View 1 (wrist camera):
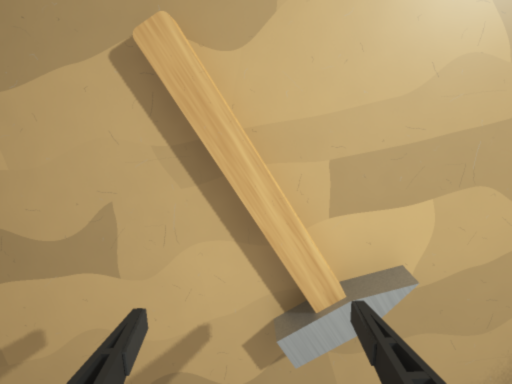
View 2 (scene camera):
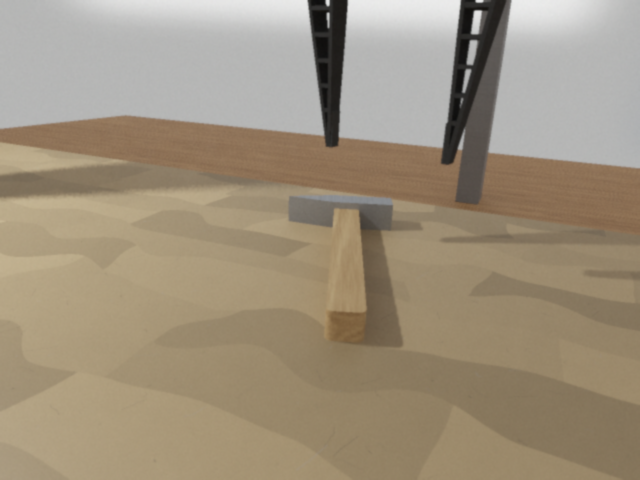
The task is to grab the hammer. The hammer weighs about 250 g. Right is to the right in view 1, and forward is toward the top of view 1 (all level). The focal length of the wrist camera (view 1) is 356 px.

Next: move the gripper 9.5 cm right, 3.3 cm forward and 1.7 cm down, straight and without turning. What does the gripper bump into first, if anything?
Nothing
